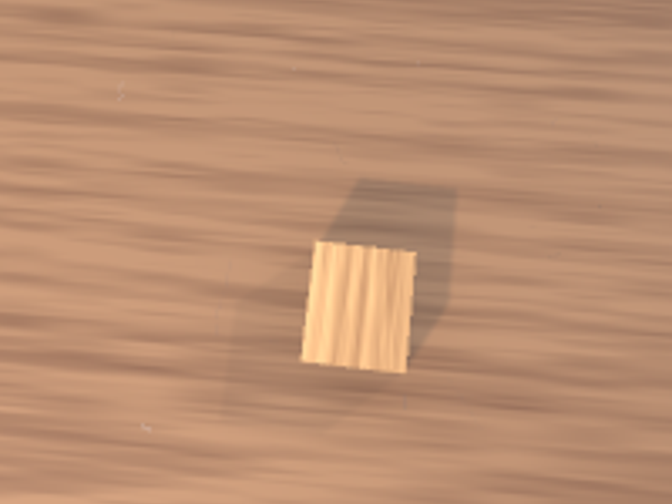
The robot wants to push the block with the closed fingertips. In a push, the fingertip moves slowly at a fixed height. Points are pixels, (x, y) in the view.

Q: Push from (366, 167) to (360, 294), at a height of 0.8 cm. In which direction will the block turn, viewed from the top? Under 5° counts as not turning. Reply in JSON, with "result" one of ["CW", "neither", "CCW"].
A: {"result": "neither"}
